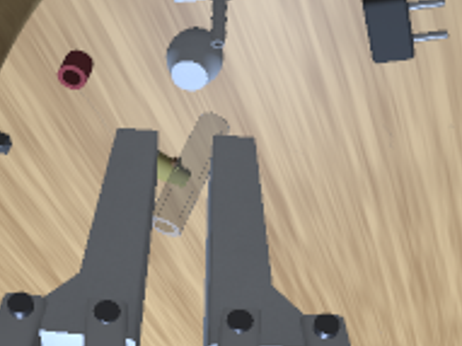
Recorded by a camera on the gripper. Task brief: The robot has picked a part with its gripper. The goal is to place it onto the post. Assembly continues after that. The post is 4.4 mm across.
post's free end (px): [217, 44]
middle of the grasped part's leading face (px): [215, 122]
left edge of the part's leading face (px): [199, 117]
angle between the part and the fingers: 27 degrees
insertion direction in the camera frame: [0.05, -0.88, 0.48]
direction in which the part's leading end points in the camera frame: [0.39, -0.77, 0.51]
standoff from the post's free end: 24.8 mm
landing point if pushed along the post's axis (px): [218, 41]
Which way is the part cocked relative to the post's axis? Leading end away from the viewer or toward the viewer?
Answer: away
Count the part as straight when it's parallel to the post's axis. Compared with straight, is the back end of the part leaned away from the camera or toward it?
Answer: Toward the camera
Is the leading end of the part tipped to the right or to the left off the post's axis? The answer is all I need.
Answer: right
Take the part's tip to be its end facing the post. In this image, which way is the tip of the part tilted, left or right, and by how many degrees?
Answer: Right, 20 degrees
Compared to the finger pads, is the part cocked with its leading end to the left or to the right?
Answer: right
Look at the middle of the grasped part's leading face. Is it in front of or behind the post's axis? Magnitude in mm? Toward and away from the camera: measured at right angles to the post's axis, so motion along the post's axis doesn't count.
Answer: in front, 1.4 mm
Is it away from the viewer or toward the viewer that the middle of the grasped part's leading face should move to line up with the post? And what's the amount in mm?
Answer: away, 1.4 mm
